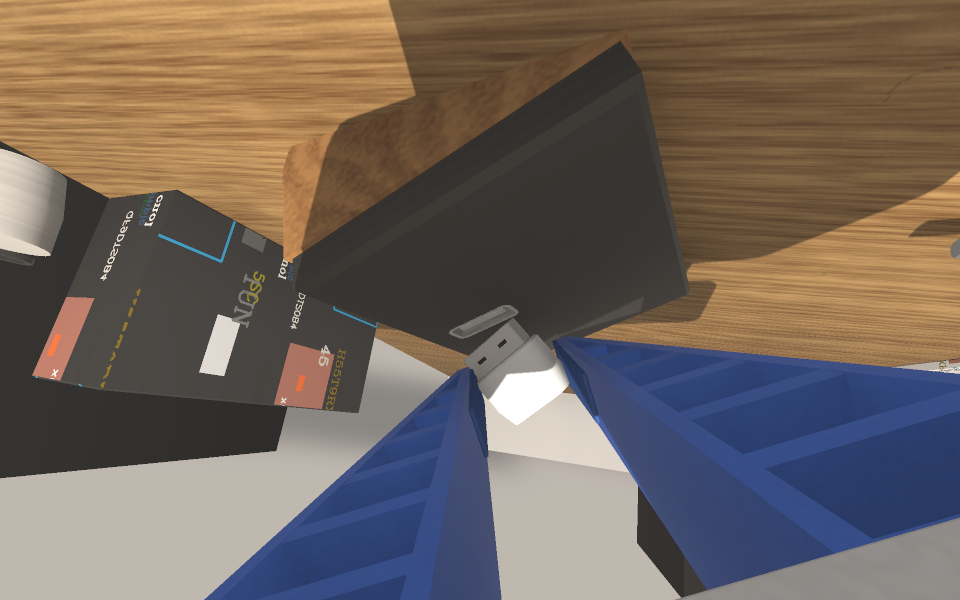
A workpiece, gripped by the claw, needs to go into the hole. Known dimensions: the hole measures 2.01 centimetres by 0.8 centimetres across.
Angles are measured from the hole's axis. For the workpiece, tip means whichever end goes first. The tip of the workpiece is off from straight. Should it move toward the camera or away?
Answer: away
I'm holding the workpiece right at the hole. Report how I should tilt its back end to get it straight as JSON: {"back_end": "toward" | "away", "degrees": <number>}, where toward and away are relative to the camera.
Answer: {"back_end": "toward", "degrees": 20.4}
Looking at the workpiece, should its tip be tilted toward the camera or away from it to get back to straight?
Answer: away
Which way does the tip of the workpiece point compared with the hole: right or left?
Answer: Left
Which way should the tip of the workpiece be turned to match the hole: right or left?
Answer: Right
